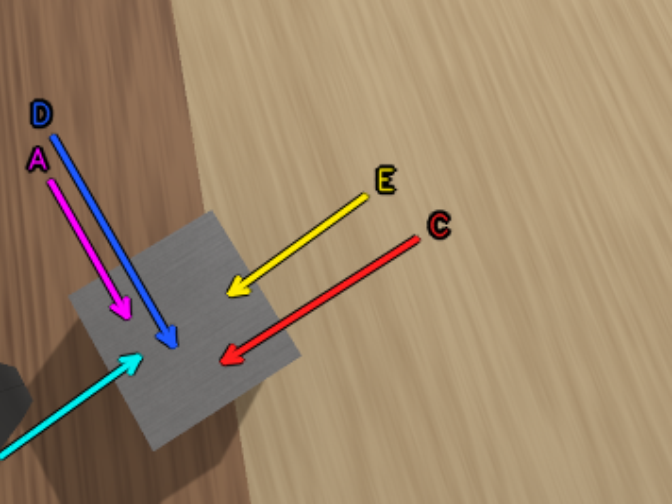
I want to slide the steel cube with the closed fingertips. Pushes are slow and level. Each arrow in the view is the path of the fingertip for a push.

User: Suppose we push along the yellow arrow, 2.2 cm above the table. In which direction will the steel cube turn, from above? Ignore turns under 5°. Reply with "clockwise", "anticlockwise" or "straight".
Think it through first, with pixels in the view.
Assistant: The push goes from [365, 196] to [230, 293].
In the view, it goes mostly left.
The center of mass is at [184, 325].
The push's line passes through the center of mass.
Pushing left, through the center of mass, slides it with almost no turn.
Answer: straight
